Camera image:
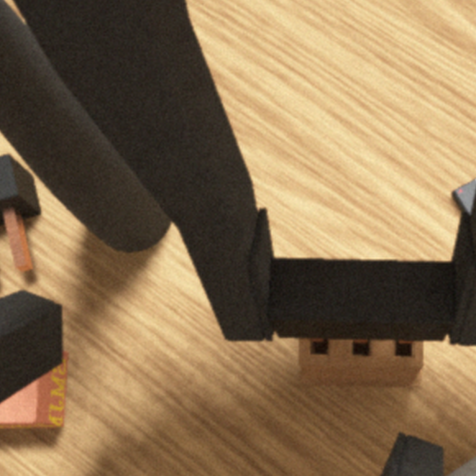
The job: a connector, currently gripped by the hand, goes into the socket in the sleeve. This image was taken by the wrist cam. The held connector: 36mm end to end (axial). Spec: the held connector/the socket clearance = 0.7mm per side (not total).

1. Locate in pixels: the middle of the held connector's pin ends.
(360, 335)
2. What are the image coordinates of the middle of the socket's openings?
(361, 346)
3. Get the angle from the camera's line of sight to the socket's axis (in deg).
13.7°
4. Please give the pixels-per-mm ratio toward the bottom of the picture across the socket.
3.4
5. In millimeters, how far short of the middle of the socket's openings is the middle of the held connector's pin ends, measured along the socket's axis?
Hard to tell from nearly end-on: about 0 to 16 mm. A side view would help.
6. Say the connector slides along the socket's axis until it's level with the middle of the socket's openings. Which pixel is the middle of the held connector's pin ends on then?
(360, 344)
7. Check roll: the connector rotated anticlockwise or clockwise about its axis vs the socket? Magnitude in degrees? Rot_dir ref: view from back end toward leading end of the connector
0.0°
